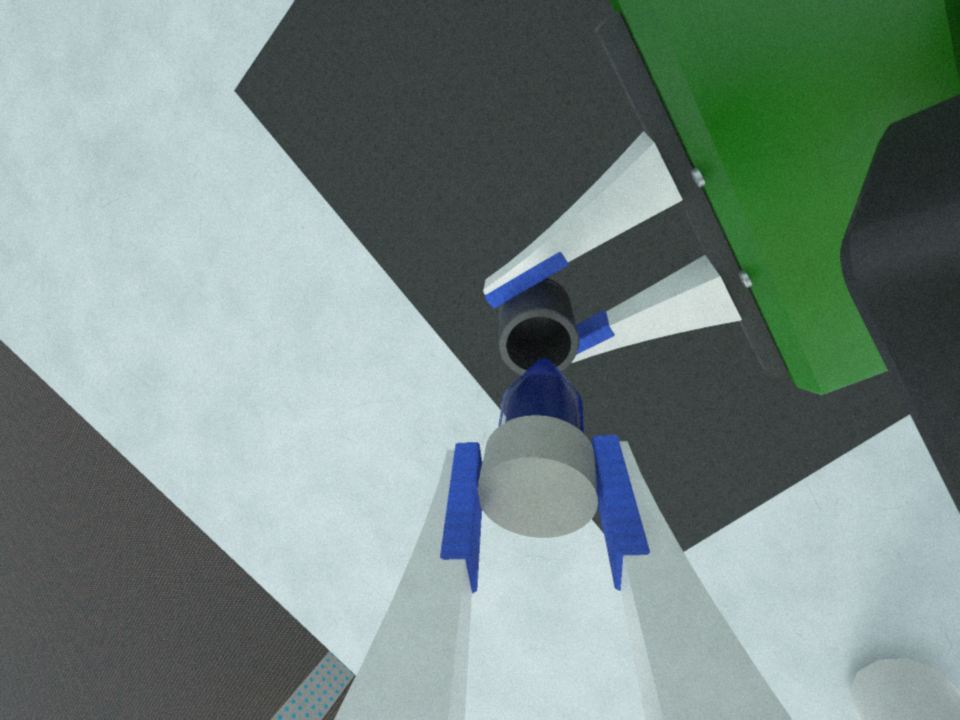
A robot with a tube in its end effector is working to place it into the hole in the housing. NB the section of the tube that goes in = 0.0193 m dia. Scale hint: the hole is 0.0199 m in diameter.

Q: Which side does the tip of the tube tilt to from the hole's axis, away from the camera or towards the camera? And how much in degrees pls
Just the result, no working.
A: towards, 1°
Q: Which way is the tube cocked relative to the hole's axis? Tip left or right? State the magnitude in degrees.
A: right, 6°
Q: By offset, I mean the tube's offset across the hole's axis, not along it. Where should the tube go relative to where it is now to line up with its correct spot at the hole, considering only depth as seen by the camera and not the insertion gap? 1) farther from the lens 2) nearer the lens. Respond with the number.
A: 1
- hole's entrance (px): (538, 345)
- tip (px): (544, 365)
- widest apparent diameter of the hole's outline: 65 px
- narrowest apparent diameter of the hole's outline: 55 px
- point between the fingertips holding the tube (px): (536, 456)
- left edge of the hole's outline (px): (506, 348)
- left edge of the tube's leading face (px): (535, 366)
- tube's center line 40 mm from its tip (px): (537, 478)
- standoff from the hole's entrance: 17.5 mm
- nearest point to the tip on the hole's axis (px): (541, 378)
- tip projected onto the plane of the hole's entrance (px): (540, 333)
